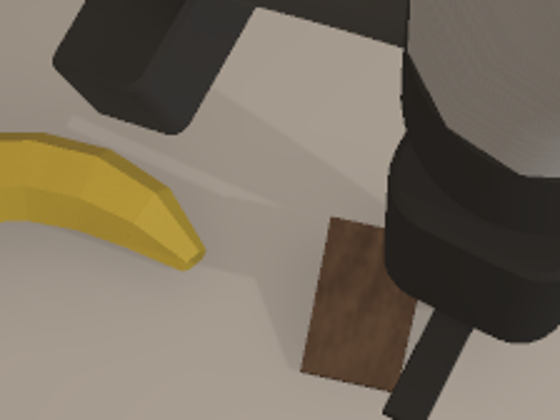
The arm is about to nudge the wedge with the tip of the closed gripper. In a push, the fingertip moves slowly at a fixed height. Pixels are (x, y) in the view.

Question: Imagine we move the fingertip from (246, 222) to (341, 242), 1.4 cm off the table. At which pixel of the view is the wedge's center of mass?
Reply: (368, 291)

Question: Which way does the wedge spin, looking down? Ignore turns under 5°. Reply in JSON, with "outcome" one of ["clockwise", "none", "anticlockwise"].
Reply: {"outcome": "clockwise"}
